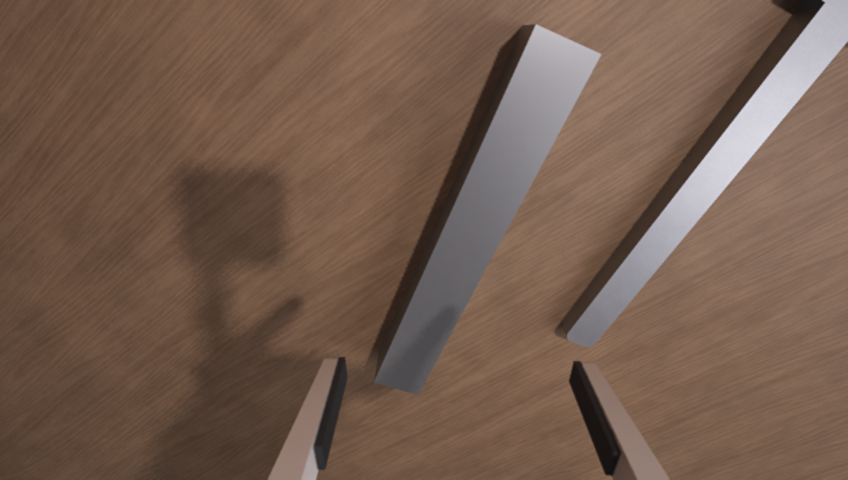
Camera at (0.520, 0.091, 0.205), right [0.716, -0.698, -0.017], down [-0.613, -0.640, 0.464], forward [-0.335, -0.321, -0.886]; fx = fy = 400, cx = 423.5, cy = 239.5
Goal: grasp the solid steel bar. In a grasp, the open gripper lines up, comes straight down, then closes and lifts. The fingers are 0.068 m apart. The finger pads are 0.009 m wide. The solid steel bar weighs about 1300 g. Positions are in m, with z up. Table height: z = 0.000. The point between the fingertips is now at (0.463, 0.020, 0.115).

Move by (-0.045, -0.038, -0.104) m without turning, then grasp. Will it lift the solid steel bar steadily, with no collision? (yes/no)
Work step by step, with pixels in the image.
Open fingertips: (379, 309) and (491, 311)
Their height above the table: 0.011 m
Way in: clear.
The fingers overlap it by 0.016 m from their tips.
Width at the pads: 0.033 m
Once gripped, the pads press on it about 20° from head-on.
Weight: about 1300 g
Center of mass: (461, 241), 0.052 m horizontally from the middle of where it's gripped
That's more twist than the pads can resist.
Answer: no
